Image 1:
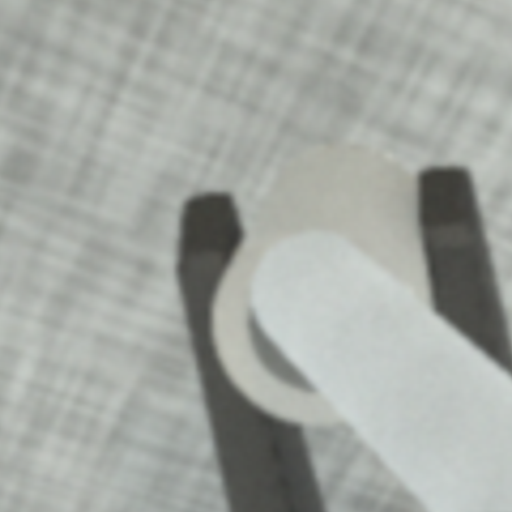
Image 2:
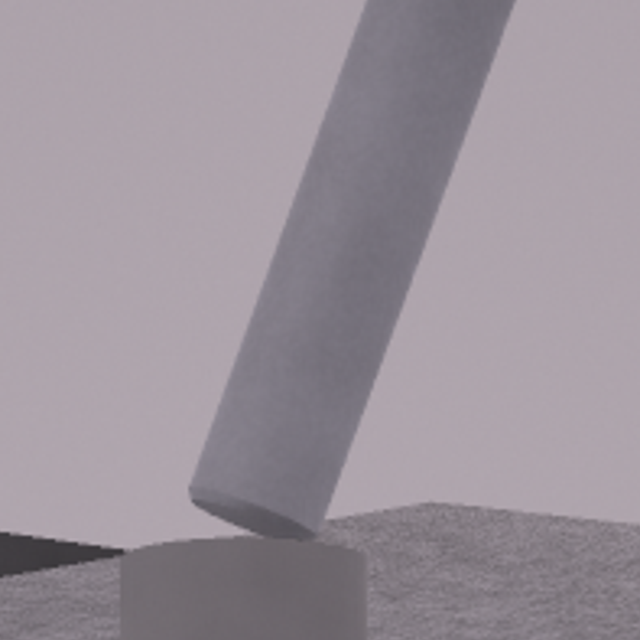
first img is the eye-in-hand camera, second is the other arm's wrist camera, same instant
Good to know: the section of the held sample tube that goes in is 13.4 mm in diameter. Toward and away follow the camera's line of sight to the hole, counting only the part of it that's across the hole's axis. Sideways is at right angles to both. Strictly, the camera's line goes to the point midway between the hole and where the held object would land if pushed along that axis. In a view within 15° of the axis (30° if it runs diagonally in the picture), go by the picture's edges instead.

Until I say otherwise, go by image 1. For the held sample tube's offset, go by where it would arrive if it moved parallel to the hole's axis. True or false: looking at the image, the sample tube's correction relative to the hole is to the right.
True

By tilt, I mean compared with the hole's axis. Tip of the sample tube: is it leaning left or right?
Left.

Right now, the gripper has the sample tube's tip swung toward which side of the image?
Left

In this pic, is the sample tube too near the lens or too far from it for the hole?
Too near

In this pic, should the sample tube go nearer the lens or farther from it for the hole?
Farther

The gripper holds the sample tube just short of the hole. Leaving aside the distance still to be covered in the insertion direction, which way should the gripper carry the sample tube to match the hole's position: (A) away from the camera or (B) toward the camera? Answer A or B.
A
